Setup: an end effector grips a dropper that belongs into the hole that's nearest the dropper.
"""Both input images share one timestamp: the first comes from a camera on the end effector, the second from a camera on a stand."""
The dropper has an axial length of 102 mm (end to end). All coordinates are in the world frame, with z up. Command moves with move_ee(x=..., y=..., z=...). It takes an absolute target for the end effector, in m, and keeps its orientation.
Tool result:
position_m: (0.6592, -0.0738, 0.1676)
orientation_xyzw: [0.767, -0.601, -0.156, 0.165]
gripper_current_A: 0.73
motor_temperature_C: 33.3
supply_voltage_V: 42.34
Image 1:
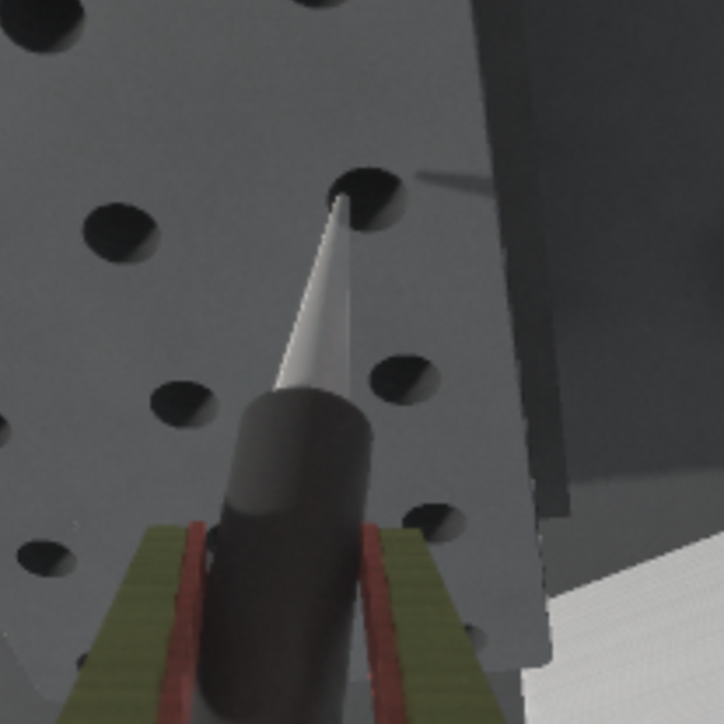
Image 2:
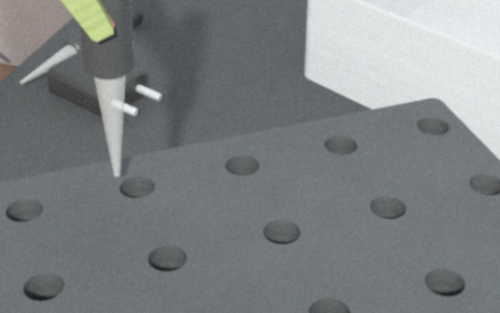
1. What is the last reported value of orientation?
[0.767, -0.601, -0.156, 0.165]
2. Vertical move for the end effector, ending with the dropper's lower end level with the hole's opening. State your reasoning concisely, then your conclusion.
Now at (0.6592, -0.0738, 0.1676)
Move by (0.0000, 0.0000, -0.0081)
x: 0.6592 + 0.0000 = 0.6592
y: -0.0738 + 0.0000 = -0.0738
z: 0.1676 - 0.0081 = 0.1595
Answer: move_ee(x=0.6592, y=-0.0738, z=0.1595)
